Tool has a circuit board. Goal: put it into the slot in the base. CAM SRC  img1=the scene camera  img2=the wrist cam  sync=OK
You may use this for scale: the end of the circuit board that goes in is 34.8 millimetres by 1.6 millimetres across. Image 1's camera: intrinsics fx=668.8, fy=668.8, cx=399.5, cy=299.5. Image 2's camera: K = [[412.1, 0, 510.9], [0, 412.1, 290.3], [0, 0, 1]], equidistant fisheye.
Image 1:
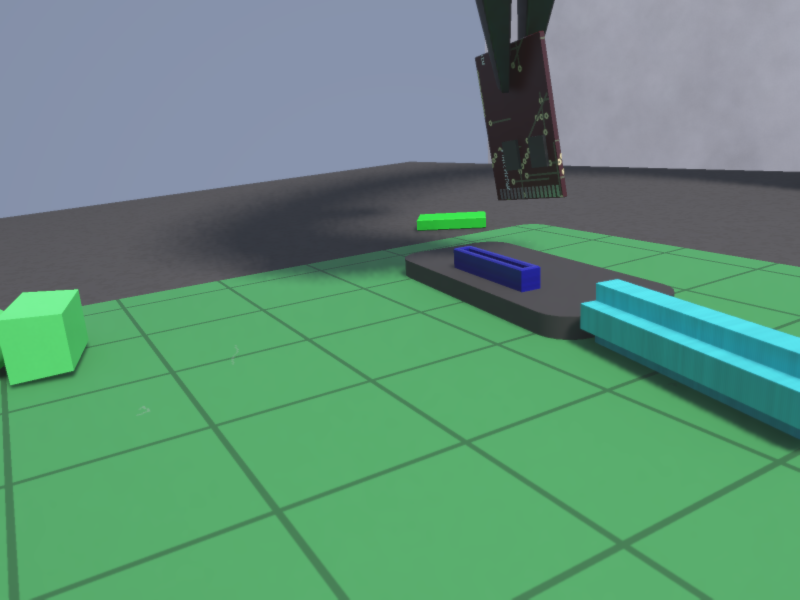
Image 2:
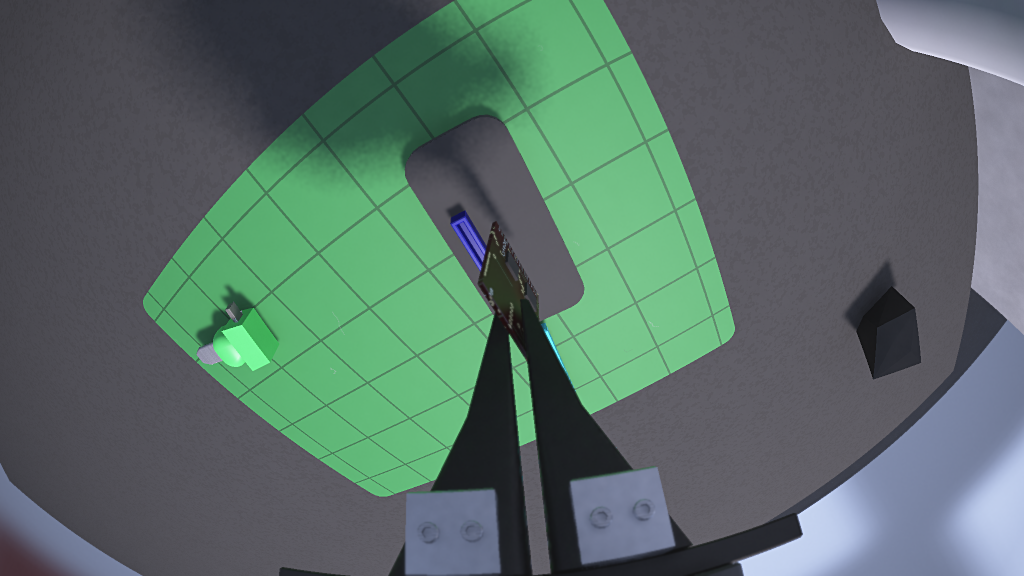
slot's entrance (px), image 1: (493, 256)
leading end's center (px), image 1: (530, 198)
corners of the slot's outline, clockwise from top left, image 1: (461, 248), (468, 247), (531, 265), (522, 267)
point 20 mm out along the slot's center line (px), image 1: (492, 194)
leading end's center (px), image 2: (516, 260)
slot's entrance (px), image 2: (481, 258)
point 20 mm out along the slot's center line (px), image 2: (482, 283)
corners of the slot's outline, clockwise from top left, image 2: (456, 225), (463, 222), (503, 288), (497, 291)
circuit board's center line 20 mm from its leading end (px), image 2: (514, 284)
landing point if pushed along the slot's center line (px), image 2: (512, 240)
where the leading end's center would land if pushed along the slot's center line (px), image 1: (530, 249)
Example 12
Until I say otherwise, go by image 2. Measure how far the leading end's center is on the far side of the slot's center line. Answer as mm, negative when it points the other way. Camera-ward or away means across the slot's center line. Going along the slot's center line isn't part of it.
-6.3
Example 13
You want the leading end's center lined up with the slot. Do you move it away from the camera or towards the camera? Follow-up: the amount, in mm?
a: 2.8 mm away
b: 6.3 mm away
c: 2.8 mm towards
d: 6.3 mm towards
b
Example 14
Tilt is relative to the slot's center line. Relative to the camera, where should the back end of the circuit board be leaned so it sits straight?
Away from the camera
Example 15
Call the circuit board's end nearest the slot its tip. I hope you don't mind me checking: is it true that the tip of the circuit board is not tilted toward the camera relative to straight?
Yes
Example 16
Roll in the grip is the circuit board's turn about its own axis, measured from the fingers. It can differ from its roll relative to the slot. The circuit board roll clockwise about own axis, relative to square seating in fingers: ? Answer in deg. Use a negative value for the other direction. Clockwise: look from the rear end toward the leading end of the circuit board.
-23
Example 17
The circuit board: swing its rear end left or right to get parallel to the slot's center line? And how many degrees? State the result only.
7° right
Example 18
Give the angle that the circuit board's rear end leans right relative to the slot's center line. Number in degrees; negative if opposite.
-7
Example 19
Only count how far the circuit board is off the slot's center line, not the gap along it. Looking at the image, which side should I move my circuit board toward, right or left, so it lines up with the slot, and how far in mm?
Left, 14.0 mm
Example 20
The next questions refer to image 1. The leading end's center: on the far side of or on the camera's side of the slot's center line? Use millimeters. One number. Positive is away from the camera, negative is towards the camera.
9.4
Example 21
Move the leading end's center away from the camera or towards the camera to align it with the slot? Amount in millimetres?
9.4 mm towards
